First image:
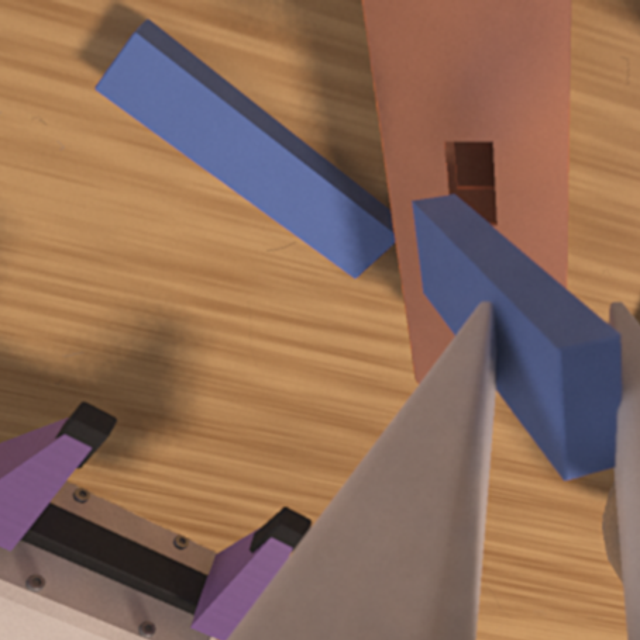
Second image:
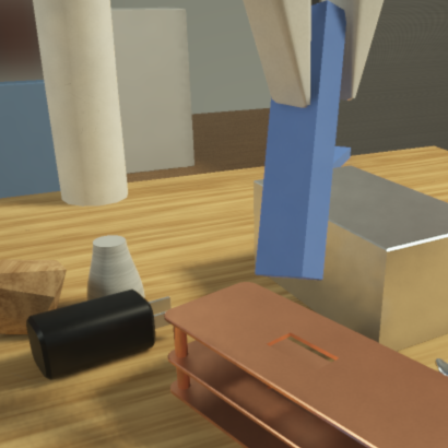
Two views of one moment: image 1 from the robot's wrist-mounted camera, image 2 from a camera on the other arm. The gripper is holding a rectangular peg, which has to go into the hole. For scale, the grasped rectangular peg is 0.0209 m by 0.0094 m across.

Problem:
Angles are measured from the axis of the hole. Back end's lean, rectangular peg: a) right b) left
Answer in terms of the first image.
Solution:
a
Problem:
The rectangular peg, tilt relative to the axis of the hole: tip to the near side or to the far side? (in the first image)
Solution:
Far side
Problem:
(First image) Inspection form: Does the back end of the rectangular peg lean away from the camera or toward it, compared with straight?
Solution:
The back end leans 20° toward the camera.
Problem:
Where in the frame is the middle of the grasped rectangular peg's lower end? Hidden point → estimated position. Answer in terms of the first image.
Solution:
x=438, y=243
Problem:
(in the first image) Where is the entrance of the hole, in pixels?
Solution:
x=471, y=185
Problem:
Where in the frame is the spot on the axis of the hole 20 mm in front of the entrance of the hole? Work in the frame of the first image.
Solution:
x=465, y=230
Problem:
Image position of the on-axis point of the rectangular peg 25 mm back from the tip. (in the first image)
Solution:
x=471, y=279
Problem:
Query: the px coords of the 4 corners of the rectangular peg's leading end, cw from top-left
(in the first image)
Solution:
x=411, y=200, x=454, y=193, x=463, y=284, x=422, y=292
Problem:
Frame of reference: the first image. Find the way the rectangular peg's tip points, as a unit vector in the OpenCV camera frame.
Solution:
[-0.37, -0.39, 0.84]
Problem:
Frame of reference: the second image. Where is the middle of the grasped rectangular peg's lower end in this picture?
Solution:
x=287, y=277
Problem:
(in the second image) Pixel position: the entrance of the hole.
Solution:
x=301, y=350
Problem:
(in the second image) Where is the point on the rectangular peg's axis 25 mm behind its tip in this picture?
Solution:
x=295, y=198
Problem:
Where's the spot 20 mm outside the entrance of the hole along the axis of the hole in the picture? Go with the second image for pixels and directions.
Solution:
x=303, y=298
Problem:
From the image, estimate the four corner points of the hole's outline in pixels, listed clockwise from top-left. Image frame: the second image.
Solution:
x=266, y=344, x=290, y=332, x=339, y=358, x=314, y=371
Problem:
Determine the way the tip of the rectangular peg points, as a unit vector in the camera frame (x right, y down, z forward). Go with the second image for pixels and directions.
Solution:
[-0.09, 1.00, 0.00]
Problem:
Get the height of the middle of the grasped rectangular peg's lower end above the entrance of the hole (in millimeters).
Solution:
28 mm
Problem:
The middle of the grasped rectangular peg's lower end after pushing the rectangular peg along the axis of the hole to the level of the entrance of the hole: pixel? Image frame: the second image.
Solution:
x=287, y=354
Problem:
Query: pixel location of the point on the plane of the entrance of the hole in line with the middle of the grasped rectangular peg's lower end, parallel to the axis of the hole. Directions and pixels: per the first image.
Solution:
x=449, y=178
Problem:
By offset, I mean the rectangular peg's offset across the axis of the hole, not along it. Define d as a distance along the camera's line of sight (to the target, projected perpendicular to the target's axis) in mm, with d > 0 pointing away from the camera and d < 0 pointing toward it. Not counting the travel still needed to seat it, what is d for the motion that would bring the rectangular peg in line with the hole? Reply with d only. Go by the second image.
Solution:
2
